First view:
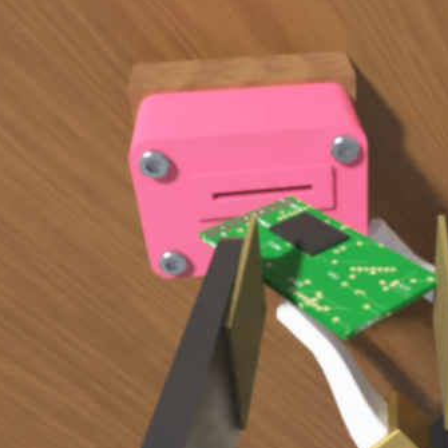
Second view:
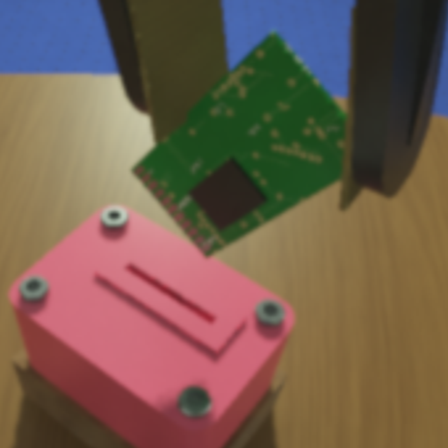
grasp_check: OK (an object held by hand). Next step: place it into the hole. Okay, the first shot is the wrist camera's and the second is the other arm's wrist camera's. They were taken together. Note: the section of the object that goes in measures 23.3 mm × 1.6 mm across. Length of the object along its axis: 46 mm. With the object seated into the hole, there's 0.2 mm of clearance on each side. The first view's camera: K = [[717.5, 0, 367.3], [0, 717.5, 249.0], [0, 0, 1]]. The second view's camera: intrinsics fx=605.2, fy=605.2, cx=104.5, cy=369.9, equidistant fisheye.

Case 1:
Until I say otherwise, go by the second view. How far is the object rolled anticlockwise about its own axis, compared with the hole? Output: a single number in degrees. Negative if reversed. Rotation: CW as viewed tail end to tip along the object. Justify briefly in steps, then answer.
Across its tip, its midline runs from (132,169) to (207,257)
Matched to the hole, that would run from (132,169) to (207,257)
So it's rolled about 0°
Final answer: 0

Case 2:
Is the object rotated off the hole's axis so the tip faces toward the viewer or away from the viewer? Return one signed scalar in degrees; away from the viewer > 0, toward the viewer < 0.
+17

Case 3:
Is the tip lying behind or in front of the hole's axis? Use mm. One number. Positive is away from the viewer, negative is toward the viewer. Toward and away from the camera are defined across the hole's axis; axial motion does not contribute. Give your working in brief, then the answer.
The second view: tip at (170,213), hole at (169,292)
The first view: tip at (246,215), hole at (263,192)
Let g be the gap along the axis, d the offset away from the second view's camera, and s the offset to the right in the second view
s ≈ -0.7 mm
In the second view it looks 15.9 mm out along the axis: 0.61 g + 0.79 d = 15.9
In the first view it looks 4.4 mm out along the axis: 0.49 g - 0.72 d - 0.49 s = 4.4
Solving: g = 17.7 mm, d = 6.4 mm
Final answer: +6.4
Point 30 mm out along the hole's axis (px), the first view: (271,264)
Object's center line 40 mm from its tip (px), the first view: (372,292)
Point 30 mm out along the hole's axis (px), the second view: (175,190)
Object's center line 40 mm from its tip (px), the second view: (299,113)
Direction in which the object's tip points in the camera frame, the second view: [-0.39, 0.17, 0.90]
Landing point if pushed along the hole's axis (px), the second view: (167,269)
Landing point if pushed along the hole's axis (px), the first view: (243,176)

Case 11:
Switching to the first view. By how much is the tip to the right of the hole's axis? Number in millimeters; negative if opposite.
-4.3

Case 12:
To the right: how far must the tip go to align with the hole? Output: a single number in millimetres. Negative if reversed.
+4.3

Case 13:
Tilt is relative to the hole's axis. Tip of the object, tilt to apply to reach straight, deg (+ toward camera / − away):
4°
